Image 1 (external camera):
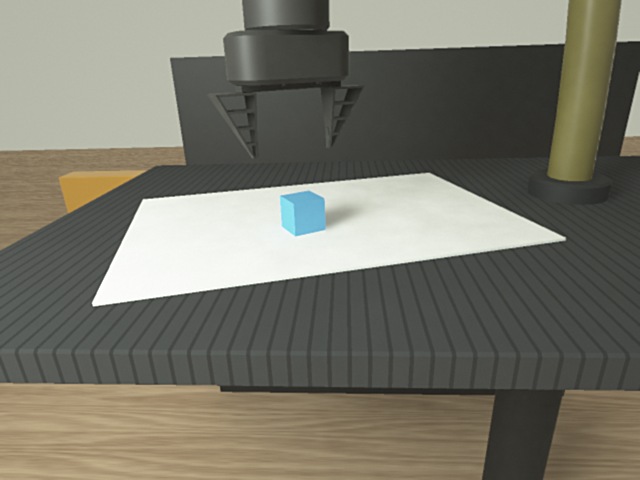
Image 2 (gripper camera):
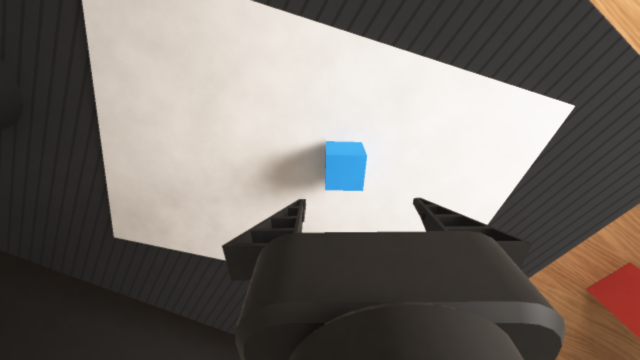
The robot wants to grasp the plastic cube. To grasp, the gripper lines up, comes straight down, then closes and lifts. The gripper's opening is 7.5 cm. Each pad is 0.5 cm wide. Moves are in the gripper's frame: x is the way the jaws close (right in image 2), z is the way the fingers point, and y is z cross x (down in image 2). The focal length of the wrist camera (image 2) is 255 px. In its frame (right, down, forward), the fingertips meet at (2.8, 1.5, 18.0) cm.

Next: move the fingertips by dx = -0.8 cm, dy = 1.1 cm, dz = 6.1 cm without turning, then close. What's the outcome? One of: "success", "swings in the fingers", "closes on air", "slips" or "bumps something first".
success

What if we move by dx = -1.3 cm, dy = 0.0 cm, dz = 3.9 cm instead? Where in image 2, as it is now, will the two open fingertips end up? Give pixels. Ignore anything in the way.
(294, 176) and (383, 175)

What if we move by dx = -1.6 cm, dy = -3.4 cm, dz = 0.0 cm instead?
(278, 158) and (395, 156)

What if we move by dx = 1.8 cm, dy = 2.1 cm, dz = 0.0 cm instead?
(332, 225) and (433, 224)

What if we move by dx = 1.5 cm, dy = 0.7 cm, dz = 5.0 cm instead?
(326, 177) and (411, 176)
